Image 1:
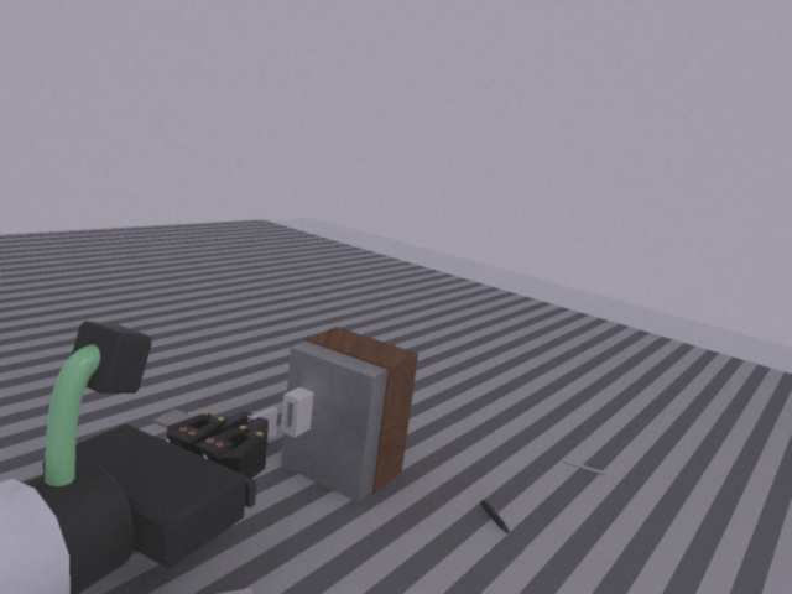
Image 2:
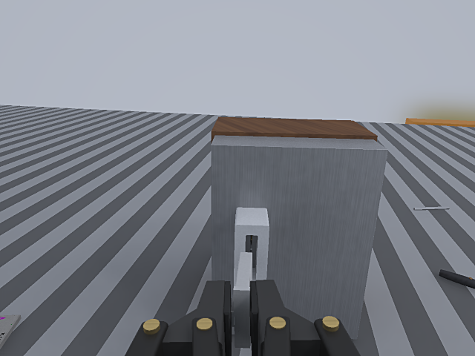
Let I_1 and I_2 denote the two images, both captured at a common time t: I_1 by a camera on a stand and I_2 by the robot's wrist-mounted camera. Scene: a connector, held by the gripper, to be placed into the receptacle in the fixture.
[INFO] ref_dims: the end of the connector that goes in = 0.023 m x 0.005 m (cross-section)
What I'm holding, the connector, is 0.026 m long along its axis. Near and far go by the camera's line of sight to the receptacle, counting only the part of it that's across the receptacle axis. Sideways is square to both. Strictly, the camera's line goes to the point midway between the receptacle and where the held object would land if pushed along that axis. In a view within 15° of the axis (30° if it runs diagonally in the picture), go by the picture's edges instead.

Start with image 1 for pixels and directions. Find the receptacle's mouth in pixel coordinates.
[289, 416]

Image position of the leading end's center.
[274, 420]

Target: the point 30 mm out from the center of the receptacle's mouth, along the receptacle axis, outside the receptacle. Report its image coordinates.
[263, 429]

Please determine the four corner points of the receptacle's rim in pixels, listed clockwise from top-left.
[287, 401], [293, 403], [290, 430], [285, 428]

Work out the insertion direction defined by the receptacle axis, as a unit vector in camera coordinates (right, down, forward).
[0.51, -0.18, 0.84]

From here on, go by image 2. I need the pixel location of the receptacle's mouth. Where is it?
[250, 258]

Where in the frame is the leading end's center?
[246, 276]

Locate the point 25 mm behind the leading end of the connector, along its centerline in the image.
[242, 318]

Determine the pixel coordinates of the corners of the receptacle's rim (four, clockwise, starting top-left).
[245, 235], [257, 235], [255, 280], [244, 280]

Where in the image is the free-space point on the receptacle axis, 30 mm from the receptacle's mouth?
[251, 301]

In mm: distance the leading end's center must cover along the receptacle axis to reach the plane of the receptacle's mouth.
15.0 mm

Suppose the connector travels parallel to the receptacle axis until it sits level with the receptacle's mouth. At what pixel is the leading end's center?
[246, 256]

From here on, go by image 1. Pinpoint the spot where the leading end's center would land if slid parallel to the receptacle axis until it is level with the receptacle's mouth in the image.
[287, 414]

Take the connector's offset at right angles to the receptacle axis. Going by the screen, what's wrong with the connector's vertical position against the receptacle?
It's high

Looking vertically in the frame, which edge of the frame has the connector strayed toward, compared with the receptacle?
The top edge

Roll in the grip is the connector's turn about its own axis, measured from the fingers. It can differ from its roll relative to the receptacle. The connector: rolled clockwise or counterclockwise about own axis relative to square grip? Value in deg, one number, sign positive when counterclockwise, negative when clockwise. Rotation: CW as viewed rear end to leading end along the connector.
0

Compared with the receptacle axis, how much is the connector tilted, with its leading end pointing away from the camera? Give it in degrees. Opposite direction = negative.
-2

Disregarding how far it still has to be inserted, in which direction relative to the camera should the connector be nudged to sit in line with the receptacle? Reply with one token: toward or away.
toward

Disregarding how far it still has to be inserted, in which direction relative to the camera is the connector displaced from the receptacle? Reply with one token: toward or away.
away

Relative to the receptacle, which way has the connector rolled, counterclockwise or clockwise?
Counterclockwise

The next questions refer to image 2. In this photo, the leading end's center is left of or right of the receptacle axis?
Left
